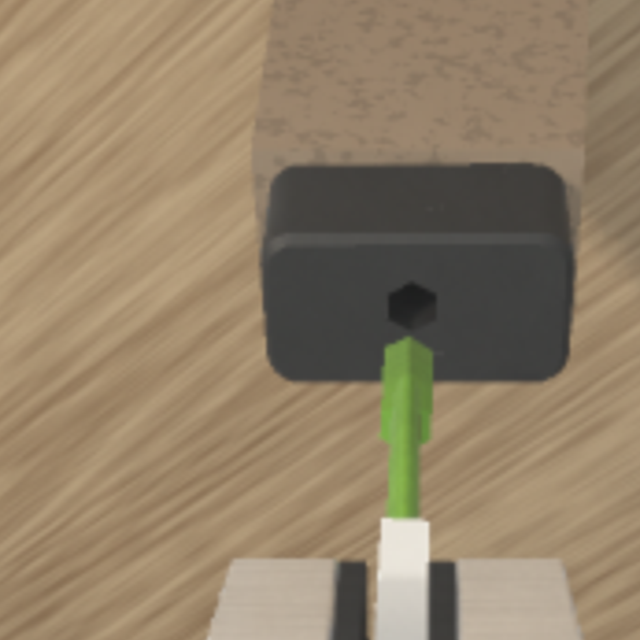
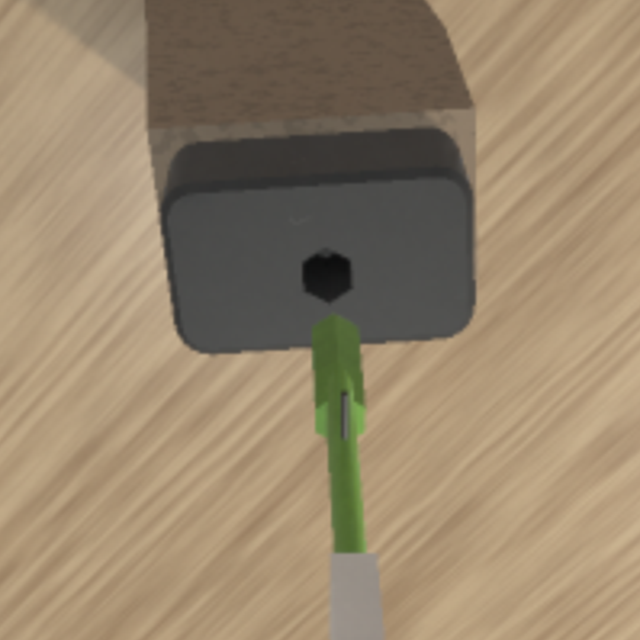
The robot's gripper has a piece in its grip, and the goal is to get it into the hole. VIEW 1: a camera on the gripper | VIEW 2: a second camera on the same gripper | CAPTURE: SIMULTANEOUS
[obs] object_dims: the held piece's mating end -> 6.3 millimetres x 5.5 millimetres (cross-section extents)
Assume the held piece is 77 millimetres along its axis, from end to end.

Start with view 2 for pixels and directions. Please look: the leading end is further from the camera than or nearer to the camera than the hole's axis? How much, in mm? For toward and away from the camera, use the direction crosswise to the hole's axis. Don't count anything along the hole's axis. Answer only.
further, 1.6 mm

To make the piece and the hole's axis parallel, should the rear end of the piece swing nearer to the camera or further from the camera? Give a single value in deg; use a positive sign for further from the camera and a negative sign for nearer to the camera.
-9

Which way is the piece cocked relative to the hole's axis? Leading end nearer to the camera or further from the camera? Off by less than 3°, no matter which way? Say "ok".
nearer
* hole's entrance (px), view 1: (412, 307)
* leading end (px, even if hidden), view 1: (407, 350)
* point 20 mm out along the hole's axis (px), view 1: (411, 401)
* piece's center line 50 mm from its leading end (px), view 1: (401, 570)
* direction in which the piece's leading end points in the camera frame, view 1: [0.00, -0.58, 0.82]
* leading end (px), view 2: (334, 324)
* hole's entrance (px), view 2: (327, 275)
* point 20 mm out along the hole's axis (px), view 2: (330, 337)
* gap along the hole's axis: 12.1 mm
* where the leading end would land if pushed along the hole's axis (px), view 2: (331, 288)
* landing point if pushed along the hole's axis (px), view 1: (408, 295)
